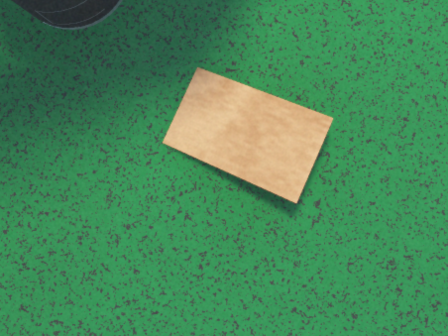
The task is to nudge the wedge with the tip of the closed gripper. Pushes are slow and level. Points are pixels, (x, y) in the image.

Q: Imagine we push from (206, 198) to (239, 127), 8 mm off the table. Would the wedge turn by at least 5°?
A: Yes.
